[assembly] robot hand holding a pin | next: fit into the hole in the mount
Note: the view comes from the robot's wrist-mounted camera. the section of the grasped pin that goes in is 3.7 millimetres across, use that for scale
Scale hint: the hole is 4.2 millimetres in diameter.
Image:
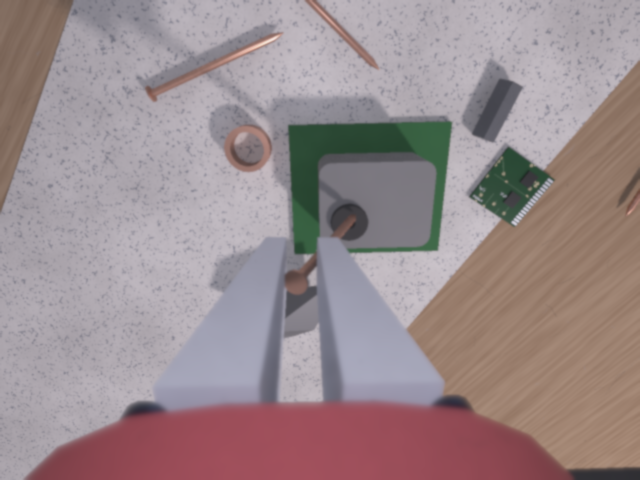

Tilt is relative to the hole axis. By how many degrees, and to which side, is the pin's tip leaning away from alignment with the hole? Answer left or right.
19 degrees, right
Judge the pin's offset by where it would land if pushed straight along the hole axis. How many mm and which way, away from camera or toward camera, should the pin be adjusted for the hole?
4 mm away from the camera.
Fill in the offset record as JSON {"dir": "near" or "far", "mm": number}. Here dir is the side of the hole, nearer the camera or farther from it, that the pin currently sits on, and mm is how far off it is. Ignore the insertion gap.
{"dir": "near", "mm": 4}
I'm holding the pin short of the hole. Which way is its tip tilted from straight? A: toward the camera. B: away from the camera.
B
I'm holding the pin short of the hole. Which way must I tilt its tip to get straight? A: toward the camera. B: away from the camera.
A
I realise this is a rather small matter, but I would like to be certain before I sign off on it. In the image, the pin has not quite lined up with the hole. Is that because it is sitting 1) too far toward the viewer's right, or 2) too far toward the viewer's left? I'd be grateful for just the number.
1
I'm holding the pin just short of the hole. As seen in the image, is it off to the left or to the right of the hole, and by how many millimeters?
To the right, 4 mm
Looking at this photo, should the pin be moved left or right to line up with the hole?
It should be moved left.
